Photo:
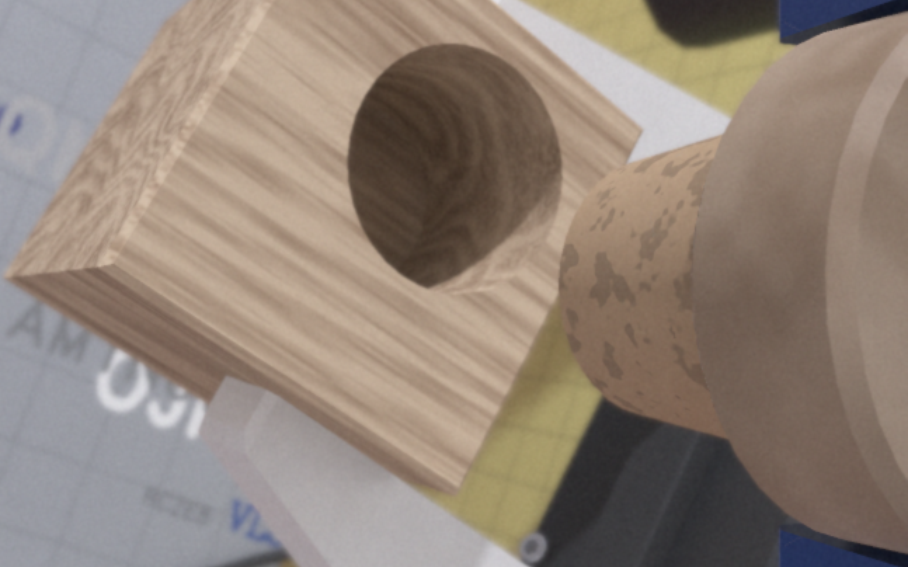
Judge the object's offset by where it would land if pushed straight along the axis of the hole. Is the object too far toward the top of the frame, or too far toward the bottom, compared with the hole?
Too far toward the bottom

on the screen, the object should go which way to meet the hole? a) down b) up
b

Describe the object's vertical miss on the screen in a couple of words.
Too far down

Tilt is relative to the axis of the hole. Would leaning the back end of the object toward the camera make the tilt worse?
No

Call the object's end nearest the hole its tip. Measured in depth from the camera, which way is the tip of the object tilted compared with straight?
Toward the camera

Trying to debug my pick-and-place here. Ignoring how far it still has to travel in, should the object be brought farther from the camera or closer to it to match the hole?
Closer

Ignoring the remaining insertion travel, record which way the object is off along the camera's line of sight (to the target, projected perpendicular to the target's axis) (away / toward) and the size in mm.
Away, 4 mm
